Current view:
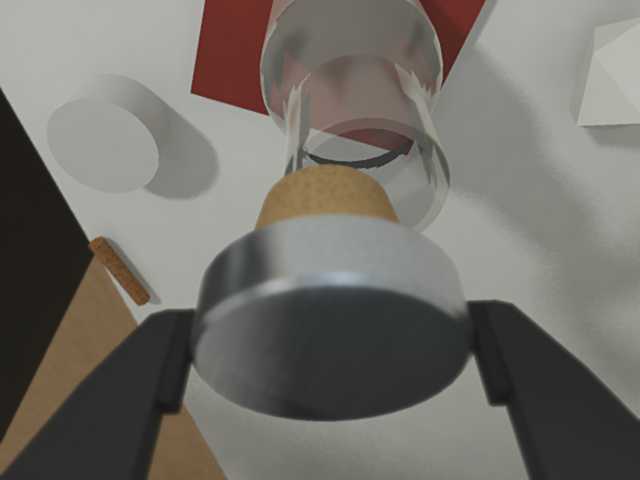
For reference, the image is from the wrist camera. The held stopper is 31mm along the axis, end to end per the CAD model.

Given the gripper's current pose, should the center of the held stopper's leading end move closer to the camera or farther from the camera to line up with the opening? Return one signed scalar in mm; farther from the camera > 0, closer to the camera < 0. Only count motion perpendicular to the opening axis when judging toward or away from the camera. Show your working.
Leading end at (326, 214), opening at (365, 192)
Gap along the axis ≈ 12.0 mm
Pushed straight in, it lands at (325, 178)
Its miss has a component of 17.3 px closer to the camera
Scale that way ≈ 3.99 px/mm
Offset = 17.3 / 3.99 = 4.3 mm
Answer: 4.3
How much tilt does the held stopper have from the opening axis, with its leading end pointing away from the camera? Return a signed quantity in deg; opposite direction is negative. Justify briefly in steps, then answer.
Leading end at (326, 214)
30 mm back along its center line: (332, 359)
If it were straight, that would be at (330, 345)
The difference has a component of 14.6 px farther from the camera
At about 4.26 px/mm, that's 14.6 / 4.26 = 3.4 mm
Its tail end leans asin(3.4 / 30) = 7° that way, so its leading end points closer to the camera
Answer: -7
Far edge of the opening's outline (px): (368, 244)
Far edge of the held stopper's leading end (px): (331, 255)
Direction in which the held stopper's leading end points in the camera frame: [-0.02, -0.74, 0.68]
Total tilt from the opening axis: 7°
